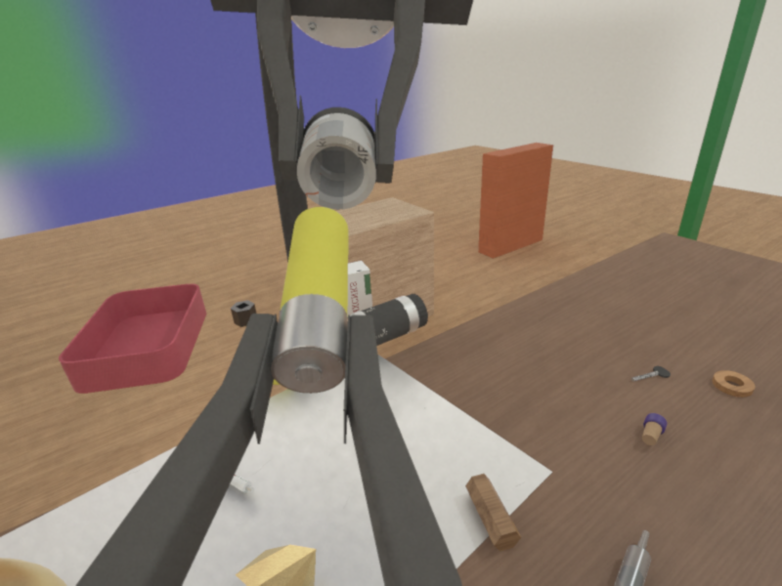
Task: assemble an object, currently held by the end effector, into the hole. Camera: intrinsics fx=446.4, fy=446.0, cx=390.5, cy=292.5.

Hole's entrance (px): (336, 174)
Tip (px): (321, 229)
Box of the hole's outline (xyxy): [309, 148, 363, 199]
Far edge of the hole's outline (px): (333, 199)
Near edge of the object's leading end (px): (324, 206)
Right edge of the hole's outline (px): (363, 179)
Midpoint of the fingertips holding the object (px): (313, 331)
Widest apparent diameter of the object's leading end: 54 px
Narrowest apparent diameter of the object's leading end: 44 px
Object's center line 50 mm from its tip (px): (313, 320)
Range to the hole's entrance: 19.4 cm
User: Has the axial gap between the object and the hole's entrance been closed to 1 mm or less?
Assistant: No
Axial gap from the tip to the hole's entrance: 24.0 mm
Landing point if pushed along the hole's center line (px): (325, 201)
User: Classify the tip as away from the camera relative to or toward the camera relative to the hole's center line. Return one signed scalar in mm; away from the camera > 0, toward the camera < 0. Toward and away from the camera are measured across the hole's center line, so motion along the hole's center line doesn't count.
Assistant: 12.9
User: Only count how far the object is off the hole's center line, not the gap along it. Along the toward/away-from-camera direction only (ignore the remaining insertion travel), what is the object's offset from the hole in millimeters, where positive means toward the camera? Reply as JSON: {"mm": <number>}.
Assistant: {"mm": -12.9}
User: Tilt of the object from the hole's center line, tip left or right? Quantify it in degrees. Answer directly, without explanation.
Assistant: Left, 1 deg
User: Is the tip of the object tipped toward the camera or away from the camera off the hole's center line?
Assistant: Toward
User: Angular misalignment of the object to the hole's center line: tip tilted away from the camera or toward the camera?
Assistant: Toward
